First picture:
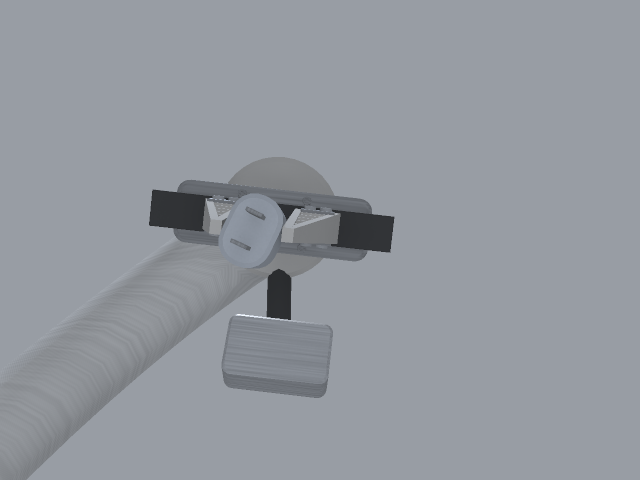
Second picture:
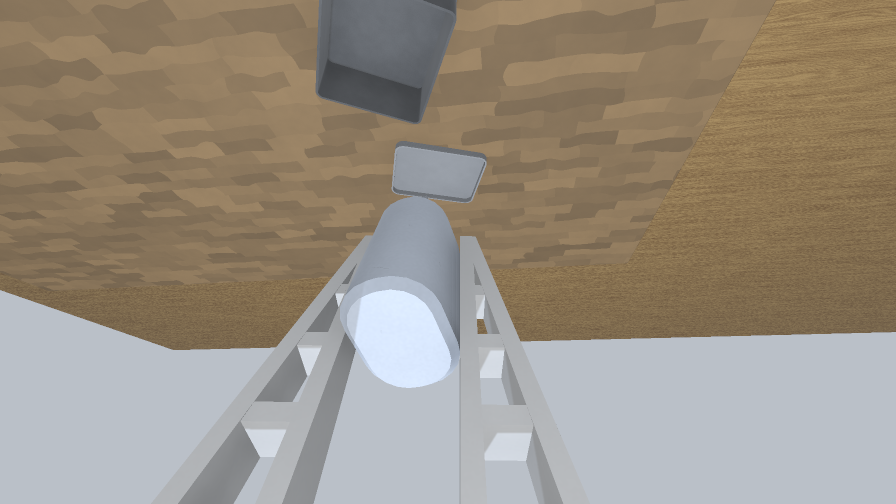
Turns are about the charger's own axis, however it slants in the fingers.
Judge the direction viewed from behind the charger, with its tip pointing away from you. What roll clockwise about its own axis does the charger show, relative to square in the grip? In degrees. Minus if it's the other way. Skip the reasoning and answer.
-19
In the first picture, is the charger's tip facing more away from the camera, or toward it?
Toward
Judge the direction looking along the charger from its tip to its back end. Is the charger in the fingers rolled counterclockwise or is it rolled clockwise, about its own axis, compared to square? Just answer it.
Clockwise
